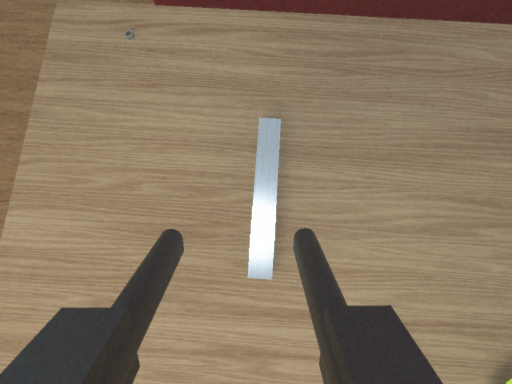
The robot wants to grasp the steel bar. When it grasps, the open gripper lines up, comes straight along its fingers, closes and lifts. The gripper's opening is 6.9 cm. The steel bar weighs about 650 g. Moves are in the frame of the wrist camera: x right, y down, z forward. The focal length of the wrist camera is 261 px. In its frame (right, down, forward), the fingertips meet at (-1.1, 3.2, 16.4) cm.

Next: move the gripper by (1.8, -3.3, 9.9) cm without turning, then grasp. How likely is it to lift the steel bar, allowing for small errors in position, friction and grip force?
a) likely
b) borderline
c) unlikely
b

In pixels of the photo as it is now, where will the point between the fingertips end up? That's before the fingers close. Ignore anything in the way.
(263, 190)

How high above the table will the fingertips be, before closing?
2.1 cm

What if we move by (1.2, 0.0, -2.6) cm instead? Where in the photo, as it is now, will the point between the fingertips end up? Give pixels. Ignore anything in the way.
(257, 252)

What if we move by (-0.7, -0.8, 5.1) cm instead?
(234, 221)
